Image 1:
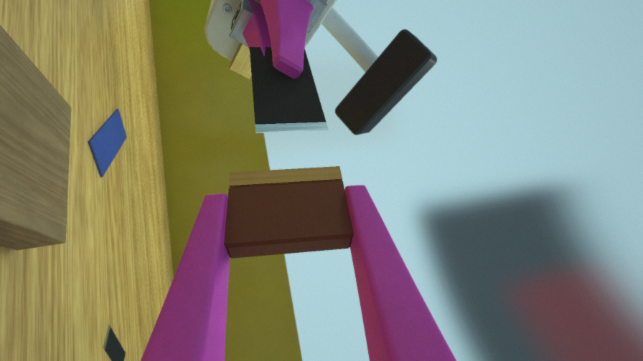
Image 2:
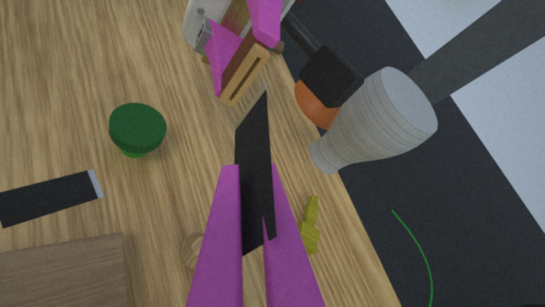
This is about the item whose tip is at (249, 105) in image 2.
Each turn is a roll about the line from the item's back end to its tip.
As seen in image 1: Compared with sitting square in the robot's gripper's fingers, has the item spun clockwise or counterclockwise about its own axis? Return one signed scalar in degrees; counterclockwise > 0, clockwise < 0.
30
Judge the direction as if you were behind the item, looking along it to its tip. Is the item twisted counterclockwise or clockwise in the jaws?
clockwise
